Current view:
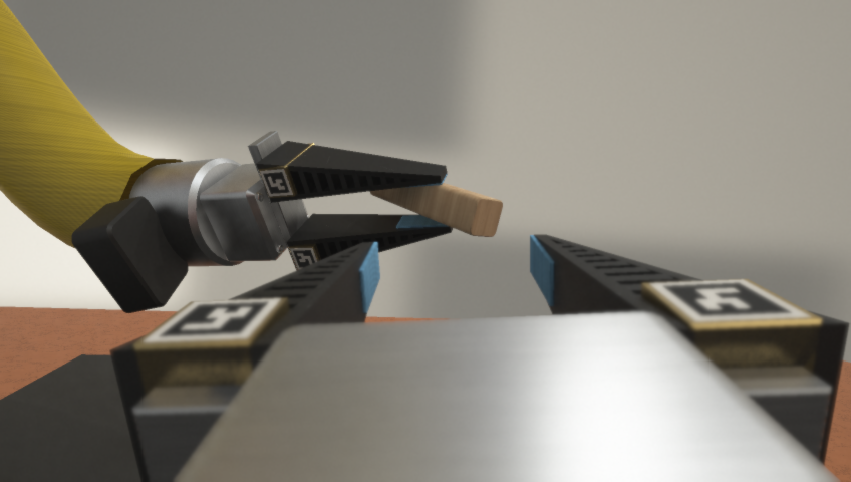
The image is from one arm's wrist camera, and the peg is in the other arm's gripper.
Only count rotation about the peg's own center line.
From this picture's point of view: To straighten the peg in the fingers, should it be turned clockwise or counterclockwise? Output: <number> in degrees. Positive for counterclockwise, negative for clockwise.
30
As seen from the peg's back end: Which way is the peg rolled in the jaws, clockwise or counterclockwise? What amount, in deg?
Counterclockwise, 30°
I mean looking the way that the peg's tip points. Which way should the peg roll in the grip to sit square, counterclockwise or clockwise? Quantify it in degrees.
Clockwise, 30°
